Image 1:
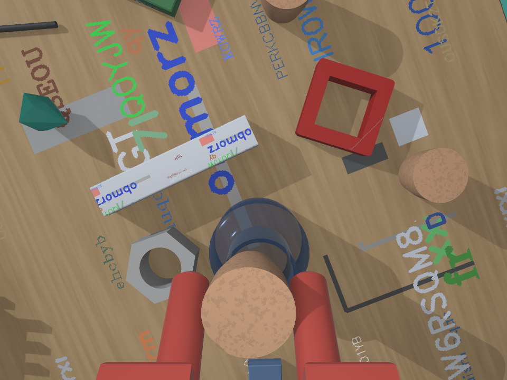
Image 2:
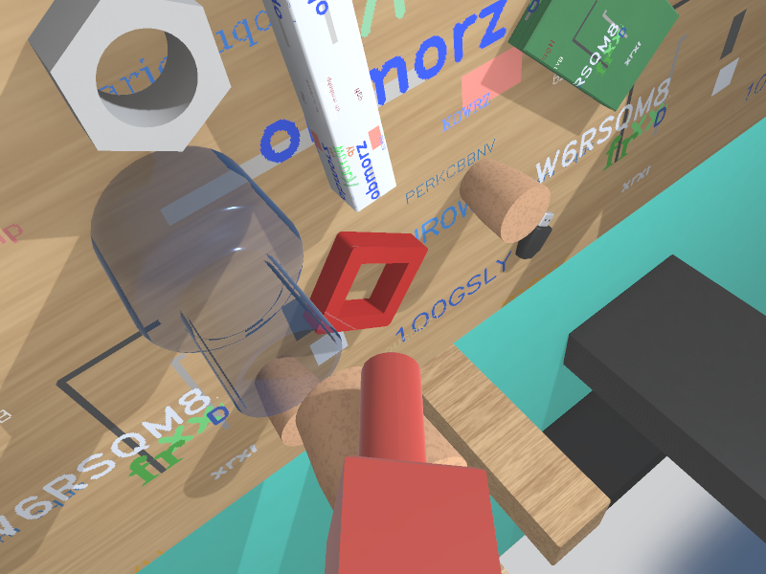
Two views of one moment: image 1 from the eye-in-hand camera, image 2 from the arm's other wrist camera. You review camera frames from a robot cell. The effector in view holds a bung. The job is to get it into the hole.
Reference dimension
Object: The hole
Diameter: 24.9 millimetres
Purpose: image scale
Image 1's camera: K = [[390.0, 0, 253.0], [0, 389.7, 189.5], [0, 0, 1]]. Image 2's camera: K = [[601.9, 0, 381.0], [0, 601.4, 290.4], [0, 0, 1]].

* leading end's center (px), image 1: (250, 278)
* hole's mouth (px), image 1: (260, 274)
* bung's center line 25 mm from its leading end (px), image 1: (248, 309)
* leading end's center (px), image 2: (337, 401)
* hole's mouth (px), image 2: (290, 372)
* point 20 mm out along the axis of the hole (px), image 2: (338, 437)
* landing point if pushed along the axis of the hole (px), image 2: (302, 356)
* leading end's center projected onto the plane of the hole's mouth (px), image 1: (250, 267)
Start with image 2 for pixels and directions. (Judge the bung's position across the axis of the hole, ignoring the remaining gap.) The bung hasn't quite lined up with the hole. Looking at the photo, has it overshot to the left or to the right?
It has overshot to the right.
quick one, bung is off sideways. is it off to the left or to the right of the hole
to the right
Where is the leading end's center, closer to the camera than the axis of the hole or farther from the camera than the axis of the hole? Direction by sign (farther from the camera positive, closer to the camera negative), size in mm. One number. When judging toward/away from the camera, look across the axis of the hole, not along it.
-2.0
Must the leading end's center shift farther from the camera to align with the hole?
yes
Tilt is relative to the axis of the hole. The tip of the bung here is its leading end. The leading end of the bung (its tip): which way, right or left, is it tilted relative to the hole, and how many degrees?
Right, 2°
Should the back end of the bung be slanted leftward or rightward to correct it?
It should be slanted rightward.
